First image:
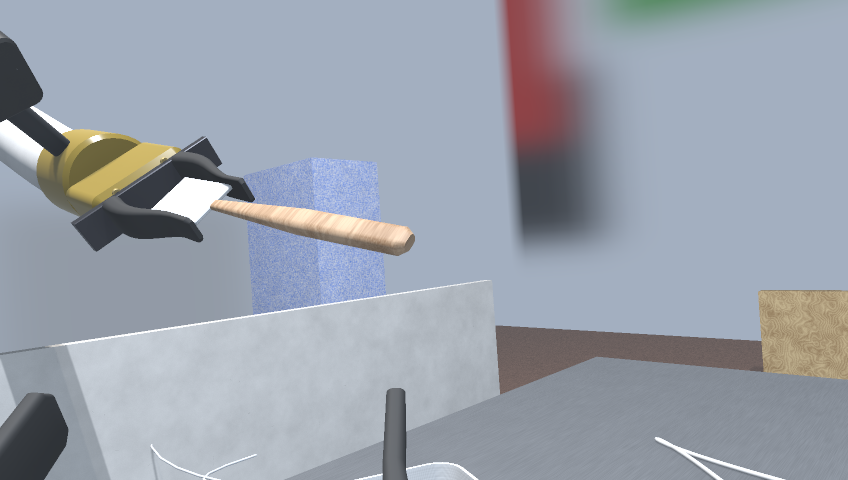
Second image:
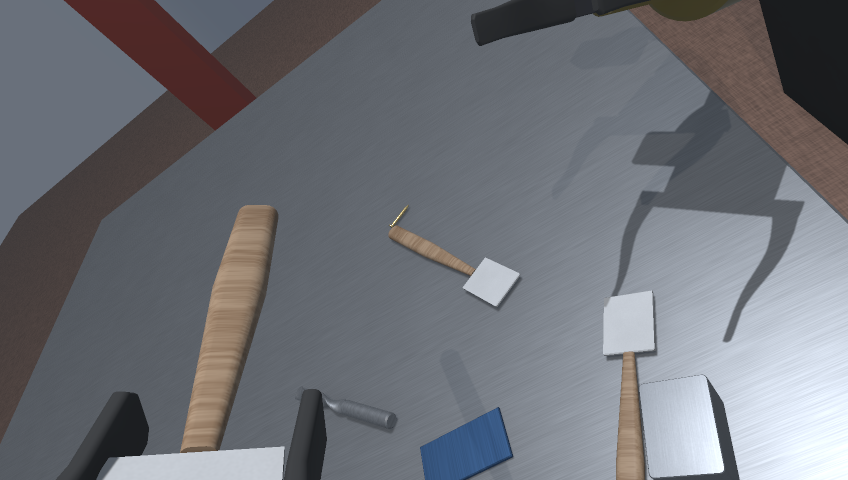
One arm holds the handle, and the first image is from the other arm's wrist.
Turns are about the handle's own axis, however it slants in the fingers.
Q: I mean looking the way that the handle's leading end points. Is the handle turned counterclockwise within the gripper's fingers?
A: no
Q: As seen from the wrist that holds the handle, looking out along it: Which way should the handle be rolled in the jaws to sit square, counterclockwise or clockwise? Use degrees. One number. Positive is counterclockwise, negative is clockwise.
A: 4
